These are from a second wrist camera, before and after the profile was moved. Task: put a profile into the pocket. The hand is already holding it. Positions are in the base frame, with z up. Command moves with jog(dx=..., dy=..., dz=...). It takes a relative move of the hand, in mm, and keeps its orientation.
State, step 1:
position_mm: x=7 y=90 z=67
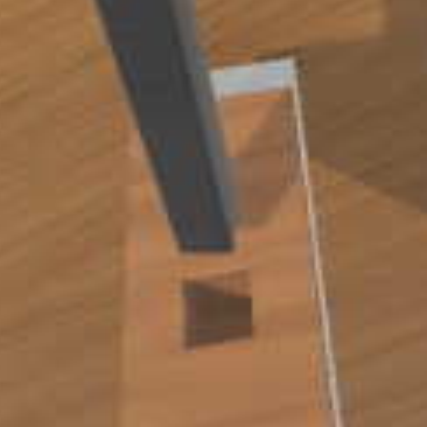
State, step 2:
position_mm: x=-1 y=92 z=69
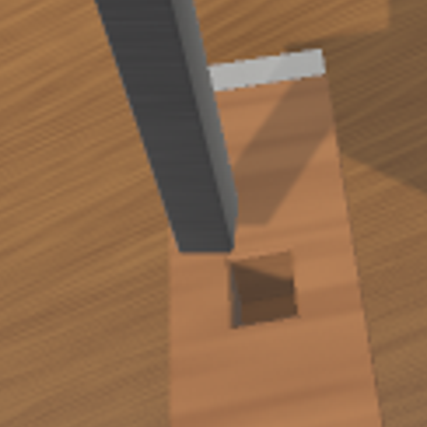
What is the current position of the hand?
x=-1 y=92 z=69
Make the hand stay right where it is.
jog(dx=0, dy=0, dz=0)
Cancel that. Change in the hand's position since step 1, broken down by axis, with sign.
x=-8 y=2 z=2
